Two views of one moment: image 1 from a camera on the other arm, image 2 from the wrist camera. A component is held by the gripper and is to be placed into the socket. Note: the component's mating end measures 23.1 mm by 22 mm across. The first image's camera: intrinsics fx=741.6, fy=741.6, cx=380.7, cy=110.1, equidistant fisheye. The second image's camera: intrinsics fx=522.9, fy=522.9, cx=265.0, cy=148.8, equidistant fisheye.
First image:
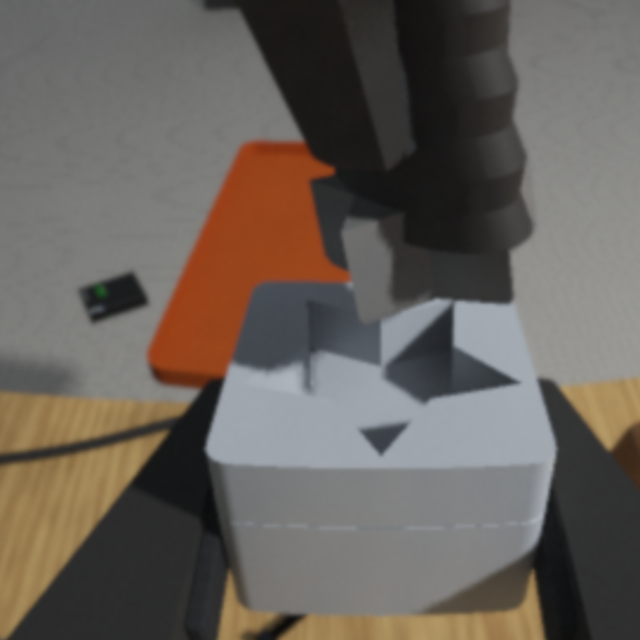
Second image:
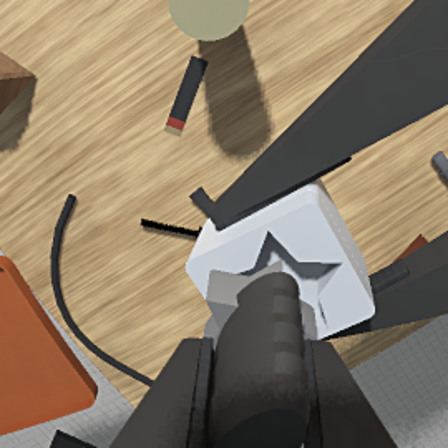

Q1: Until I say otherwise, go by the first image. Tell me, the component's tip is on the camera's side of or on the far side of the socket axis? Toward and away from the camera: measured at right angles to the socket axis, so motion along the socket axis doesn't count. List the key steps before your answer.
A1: The first image: tip at (433, 267), socket at (381, 359)
The second image: tip at (255, 300), socket at (281, 291)
Let g be the gap along the axis, d the offset away from the first image's camera, and s the offset to the right in the first image
s ≈ 5.3 mm
In the first image it looks 9.6 mm out along the axis: 0.81 g + 0.59 d - 0.02 s = 9.6
In the second image it looks -5.0 mm across the axis (right is positive): -0.86 d - 0.52 s = -5.0
Solving: g = 10.1 mm, d = 2.6 mm
So: far side
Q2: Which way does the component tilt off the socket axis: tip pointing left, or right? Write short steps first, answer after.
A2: Tip at (433, 267)
10 mm back along its center line: (419, 179)
If it were straight, that would be at (436, 177)
The difference has a component of 16.1 px left
At about 10.18 px/mm, that's 16.1 / 10.18 = 1.6 mm
Its back end leans asin(1.6 / 10) = 9° that way, so its tip points right
So: right
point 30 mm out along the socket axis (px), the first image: (381, 86)
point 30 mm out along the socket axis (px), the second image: (272, 376)
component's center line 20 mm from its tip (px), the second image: (254, 371)
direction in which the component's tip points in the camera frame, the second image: [0.00, -0.39, 0.92]
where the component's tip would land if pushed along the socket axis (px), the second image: (259, 276)
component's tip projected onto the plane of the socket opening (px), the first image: (430, 346)
